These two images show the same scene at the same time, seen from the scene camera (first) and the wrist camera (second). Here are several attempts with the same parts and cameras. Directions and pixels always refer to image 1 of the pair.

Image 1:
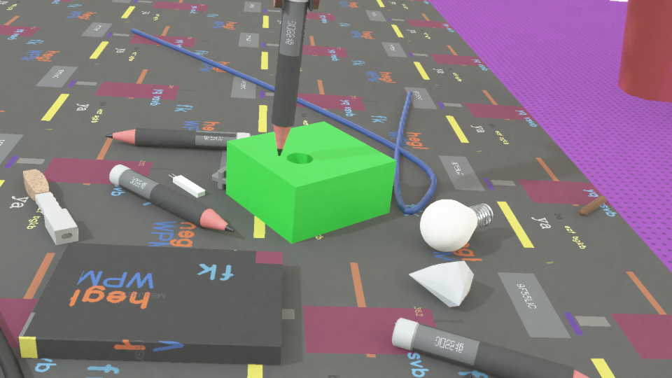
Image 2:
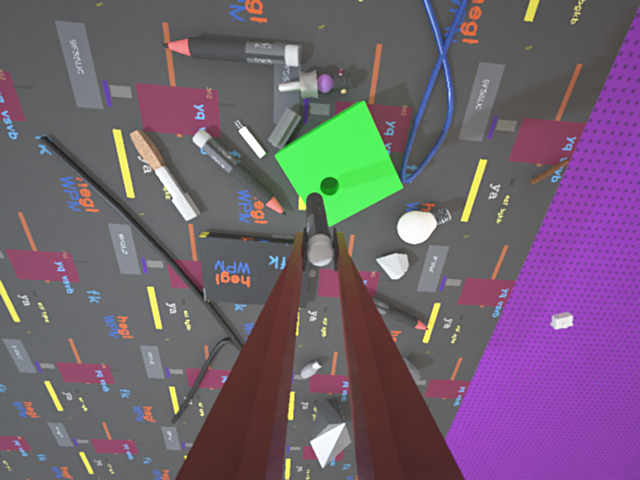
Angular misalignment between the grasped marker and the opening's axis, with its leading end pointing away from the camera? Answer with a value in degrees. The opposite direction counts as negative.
+1
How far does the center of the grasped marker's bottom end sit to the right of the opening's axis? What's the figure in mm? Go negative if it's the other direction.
-12.3
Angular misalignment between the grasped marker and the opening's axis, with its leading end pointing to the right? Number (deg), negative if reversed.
-3
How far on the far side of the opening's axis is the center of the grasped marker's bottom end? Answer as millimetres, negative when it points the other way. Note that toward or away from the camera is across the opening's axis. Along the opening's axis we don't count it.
-5.4
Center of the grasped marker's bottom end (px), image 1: (279, 155)

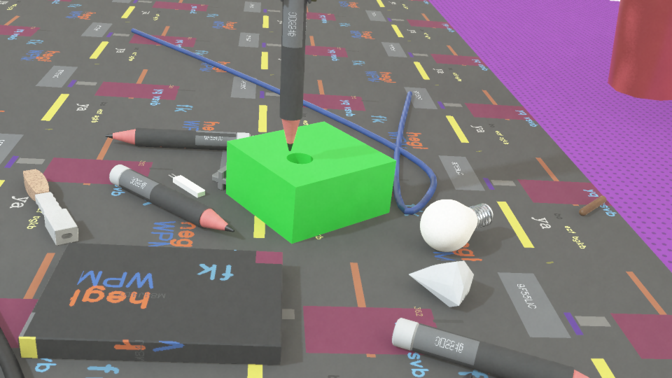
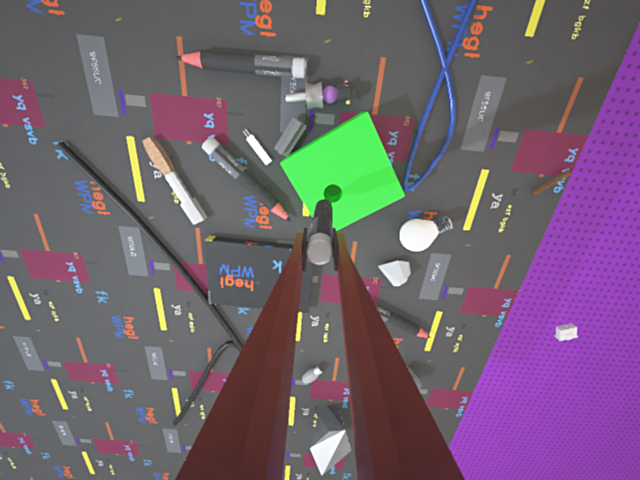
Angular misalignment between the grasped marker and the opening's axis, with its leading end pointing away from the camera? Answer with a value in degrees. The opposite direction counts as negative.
-2
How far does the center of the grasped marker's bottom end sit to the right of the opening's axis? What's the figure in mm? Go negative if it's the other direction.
-6.2
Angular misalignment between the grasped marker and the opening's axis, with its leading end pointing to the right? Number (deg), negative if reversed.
+2
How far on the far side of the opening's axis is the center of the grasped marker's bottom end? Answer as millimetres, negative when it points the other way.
-5.1
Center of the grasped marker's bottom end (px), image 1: (289, 150)

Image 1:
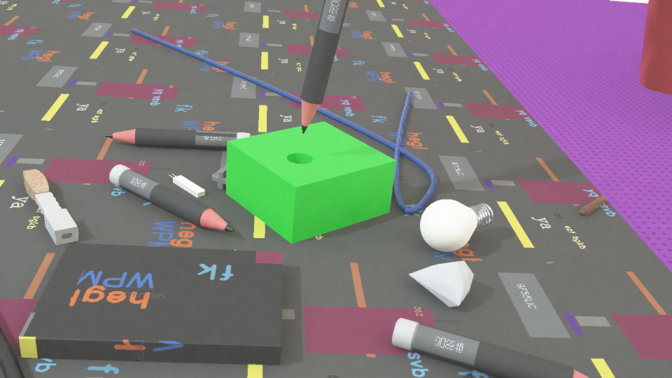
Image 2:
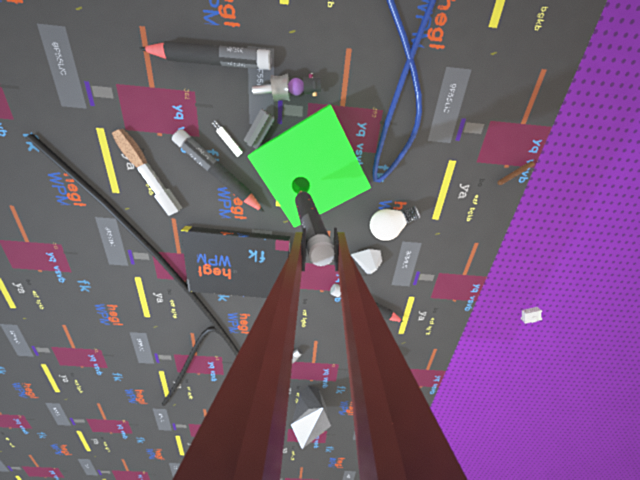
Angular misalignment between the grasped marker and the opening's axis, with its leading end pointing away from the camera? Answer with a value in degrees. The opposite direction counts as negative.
-1
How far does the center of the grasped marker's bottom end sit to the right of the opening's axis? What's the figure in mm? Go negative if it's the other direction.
+0.8
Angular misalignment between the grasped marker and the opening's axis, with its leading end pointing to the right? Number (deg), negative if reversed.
-9
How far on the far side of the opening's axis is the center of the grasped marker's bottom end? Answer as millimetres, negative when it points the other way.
-0.1
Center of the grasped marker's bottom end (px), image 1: (303, 133)
